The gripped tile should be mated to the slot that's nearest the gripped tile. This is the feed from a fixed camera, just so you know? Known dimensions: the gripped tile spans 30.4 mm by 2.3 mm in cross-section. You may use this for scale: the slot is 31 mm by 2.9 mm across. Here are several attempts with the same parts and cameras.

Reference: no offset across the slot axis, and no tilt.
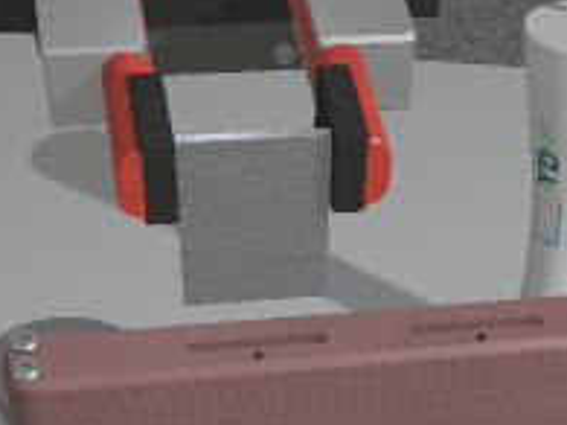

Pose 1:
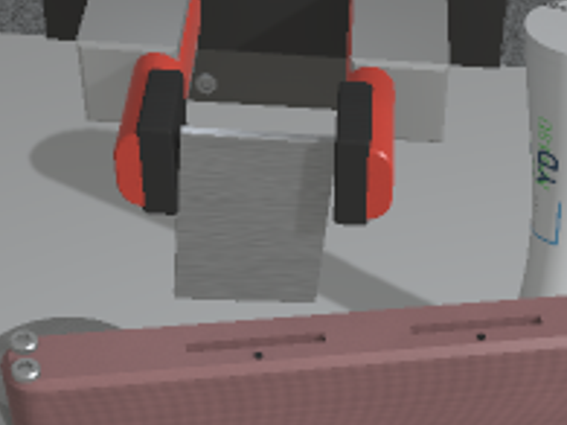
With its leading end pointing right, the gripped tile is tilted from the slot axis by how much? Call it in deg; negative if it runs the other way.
-5
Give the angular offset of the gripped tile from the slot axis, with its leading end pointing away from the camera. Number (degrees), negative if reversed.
-1
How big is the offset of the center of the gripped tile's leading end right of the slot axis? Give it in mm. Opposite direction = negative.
-2.2
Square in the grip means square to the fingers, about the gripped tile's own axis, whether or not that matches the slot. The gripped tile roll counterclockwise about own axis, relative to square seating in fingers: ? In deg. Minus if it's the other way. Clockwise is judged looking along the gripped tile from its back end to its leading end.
8
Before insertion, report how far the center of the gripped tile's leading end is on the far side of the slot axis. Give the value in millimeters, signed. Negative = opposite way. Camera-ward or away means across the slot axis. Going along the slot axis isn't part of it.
1.2
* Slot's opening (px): (255, 342)
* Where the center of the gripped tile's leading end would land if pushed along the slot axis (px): (245, 338)

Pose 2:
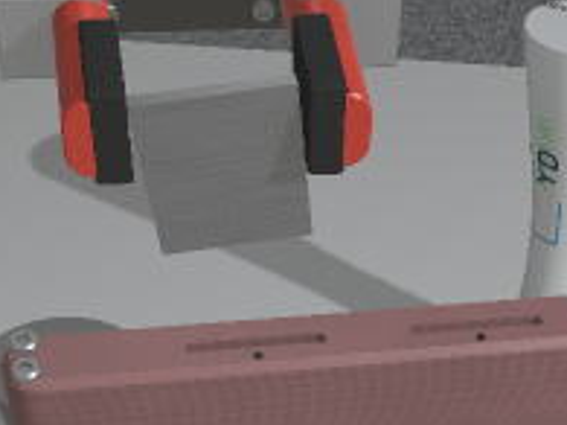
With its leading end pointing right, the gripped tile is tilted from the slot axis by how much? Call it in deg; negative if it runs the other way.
5
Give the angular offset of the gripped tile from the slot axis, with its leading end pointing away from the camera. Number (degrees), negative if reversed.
11
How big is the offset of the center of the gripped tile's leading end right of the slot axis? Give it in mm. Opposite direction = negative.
-3.5
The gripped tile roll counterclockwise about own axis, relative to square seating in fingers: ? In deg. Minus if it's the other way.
1
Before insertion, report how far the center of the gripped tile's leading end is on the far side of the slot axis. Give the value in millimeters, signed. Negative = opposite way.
-5.3
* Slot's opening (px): (255, 342)
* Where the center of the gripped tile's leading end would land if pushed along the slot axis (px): (240, 359)

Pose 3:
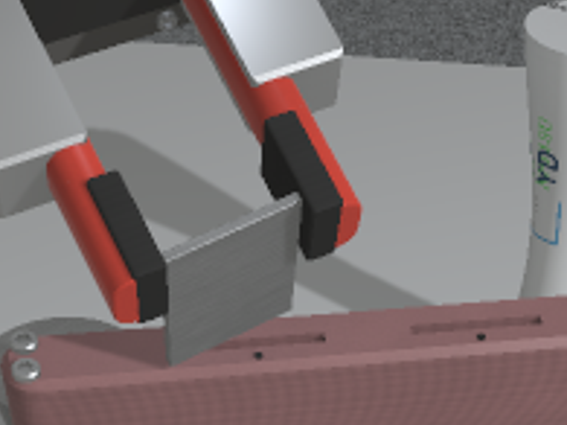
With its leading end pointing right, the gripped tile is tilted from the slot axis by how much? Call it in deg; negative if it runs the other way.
-2
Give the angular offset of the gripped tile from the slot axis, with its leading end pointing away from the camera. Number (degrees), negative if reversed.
16
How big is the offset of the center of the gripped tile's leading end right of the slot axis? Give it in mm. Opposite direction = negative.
-5.8
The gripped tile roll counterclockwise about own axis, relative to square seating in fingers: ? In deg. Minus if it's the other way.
5
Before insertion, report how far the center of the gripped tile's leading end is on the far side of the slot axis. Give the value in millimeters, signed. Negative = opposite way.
-1.0
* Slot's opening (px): (255, 342)
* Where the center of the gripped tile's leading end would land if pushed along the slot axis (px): (229, 345)

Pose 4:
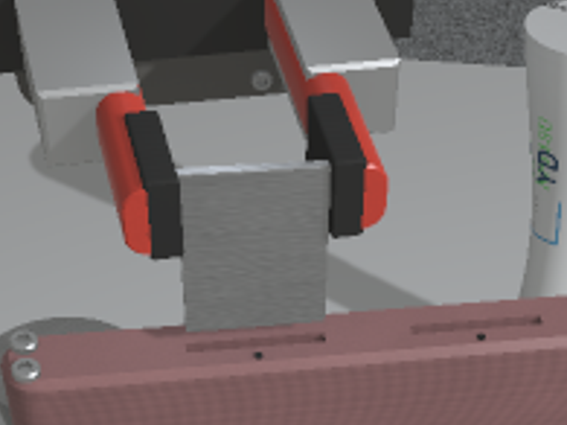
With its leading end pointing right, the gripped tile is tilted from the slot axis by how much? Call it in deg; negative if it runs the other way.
0
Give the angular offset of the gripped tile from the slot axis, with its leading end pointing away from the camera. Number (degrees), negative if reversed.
0
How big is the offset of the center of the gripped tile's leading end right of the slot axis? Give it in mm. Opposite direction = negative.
0.0
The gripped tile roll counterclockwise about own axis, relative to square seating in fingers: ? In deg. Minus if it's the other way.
-4
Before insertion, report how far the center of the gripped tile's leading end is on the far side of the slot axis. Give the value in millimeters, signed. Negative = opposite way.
0.0
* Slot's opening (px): (255, 342)
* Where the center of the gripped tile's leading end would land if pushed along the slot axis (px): (255, 342)

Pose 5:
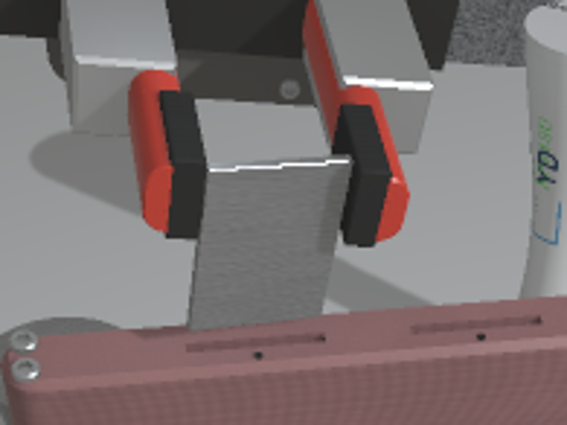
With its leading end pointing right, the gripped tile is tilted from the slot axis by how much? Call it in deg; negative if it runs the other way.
-8
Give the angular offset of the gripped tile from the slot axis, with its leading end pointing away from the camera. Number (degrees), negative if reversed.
-2
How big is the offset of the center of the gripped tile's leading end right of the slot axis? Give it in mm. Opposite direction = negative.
-0.1
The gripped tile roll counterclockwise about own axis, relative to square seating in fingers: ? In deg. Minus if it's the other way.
11
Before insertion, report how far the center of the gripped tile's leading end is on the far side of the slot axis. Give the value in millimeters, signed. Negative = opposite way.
0.0
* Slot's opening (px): (255, 342)
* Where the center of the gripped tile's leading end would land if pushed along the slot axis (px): (255, 342)
